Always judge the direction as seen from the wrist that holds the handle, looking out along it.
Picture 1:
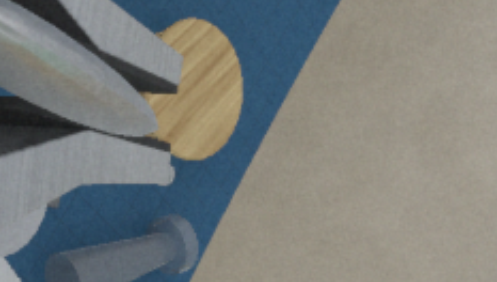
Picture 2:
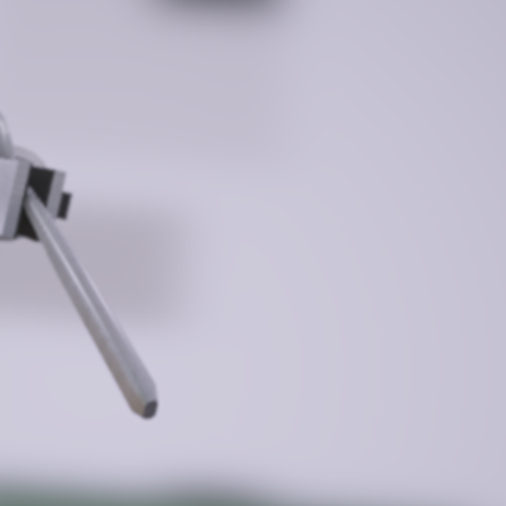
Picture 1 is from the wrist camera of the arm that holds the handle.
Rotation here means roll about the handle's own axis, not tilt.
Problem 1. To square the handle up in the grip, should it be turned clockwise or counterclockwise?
Counterclockwise
